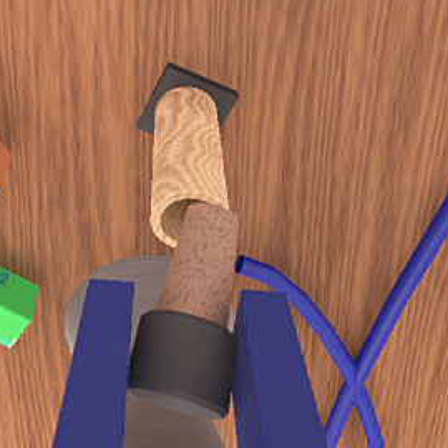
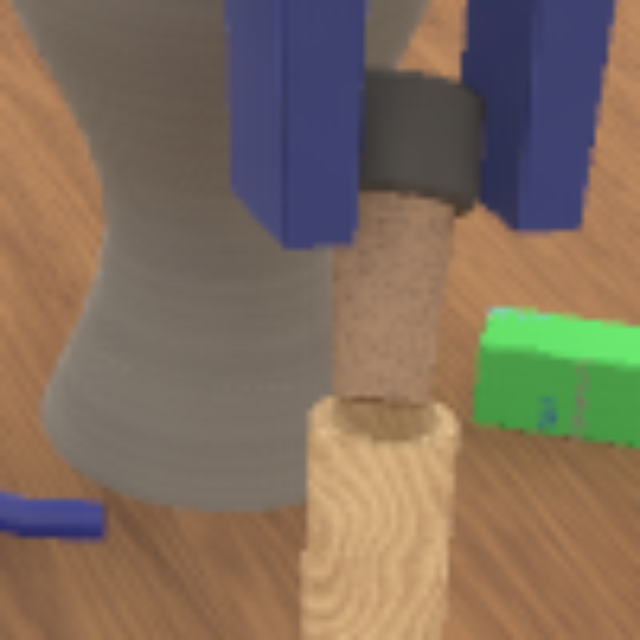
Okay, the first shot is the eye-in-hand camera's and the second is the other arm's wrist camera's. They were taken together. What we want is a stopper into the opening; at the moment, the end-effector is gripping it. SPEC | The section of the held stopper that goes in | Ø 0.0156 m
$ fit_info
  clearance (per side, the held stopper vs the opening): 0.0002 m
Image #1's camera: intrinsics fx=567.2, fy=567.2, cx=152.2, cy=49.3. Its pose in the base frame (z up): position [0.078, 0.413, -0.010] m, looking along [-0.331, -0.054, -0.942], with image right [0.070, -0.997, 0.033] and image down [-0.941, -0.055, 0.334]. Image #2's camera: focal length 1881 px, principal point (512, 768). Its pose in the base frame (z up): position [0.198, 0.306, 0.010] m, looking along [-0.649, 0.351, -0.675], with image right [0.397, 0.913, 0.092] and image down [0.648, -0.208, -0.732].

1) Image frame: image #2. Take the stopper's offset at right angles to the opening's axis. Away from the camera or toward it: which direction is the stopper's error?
Toward the camera.
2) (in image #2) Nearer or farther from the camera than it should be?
nearer
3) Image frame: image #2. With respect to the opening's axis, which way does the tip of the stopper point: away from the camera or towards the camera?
Towards
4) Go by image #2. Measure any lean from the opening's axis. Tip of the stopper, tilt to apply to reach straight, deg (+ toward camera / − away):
-27°
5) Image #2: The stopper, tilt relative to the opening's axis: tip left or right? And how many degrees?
Left, 2 deg
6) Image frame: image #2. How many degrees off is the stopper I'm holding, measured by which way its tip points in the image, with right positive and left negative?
-2°
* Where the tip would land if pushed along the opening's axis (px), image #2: (378, 448)
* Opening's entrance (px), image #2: (384, 417)
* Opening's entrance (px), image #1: (190, 221)
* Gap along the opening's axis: 6.9 mm
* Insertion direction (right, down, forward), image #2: [-0.09, 0.82, 0.56]
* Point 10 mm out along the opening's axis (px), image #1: (191, 251)
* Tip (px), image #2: (380, 401)
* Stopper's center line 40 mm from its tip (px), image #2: (404, 95)
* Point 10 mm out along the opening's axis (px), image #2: (387, 350)
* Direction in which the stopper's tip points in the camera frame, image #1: [0.25, -0.76, 0.60]
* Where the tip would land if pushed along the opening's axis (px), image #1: (211, 195)
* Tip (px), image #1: (212, 214)
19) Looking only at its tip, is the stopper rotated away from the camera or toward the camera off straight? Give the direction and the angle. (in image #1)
Toward the camera, 23°
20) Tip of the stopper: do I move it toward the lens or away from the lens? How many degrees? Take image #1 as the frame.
Away from the lens, 23°
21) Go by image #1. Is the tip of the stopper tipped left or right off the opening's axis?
Right
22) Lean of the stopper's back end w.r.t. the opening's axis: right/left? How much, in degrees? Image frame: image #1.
Left, 15 deg
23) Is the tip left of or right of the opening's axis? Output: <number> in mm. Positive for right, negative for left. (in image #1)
5.8
